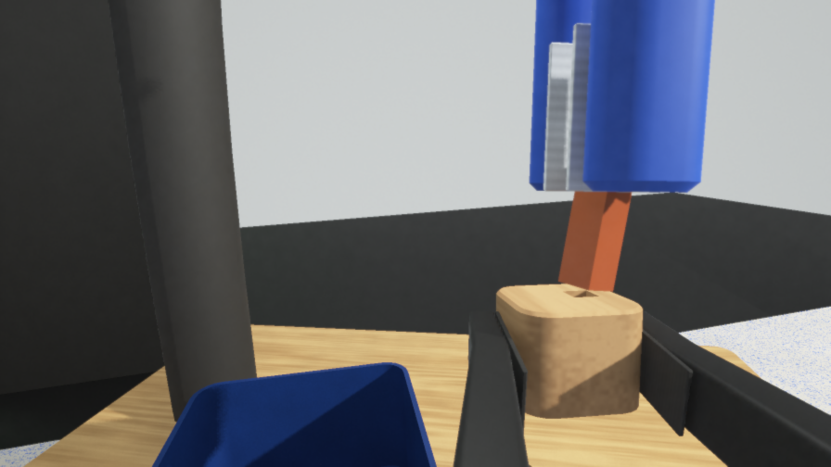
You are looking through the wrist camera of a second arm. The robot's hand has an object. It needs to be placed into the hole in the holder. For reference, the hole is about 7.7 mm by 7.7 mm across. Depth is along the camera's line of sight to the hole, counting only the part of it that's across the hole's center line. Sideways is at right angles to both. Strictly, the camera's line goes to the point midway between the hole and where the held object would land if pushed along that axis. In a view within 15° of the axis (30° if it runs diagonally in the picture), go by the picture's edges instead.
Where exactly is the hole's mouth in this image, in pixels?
(580, 293)
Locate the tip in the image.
(585, 286)
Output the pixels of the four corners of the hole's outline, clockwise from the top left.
(562, 291), (586, 290), (599, 296), (574, 297)
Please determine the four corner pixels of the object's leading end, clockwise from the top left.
(558, 281), (581, 282), (612, 291), (588, 290)
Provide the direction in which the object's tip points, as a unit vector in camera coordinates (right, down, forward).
[-0.16, 0.99, 0.07]
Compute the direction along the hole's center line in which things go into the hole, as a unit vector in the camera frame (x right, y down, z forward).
[0.01, 0.99, 0.10]
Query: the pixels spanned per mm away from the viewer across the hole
0.8
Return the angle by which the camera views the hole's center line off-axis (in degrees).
77
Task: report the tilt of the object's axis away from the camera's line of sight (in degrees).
83
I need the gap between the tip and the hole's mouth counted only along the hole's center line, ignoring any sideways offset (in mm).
12.2
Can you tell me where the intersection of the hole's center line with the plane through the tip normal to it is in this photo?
(581, 252)
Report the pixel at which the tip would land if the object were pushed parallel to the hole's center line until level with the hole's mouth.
(583, 347)
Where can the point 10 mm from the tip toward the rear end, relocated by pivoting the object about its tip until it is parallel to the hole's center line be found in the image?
(586, 235)
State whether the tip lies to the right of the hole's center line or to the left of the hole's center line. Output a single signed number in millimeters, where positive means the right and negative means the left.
+1.0
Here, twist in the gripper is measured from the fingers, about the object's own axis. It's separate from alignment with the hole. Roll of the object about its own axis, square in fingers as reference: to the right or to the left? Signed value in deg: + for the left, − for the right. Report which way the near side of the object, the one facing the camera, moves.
-24
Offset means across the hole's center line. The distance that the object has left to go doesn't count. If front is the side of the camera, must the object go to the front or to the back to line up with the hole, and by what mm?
To the back, 46.0 mm.
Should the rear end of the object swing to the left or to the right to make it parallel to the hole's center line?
Left
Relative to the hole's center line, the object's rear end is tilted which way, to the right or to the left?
Right
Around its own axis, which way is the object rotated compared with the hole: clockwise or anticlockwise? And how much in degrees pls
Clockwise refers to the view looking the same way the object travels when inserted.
24° anticlockwise
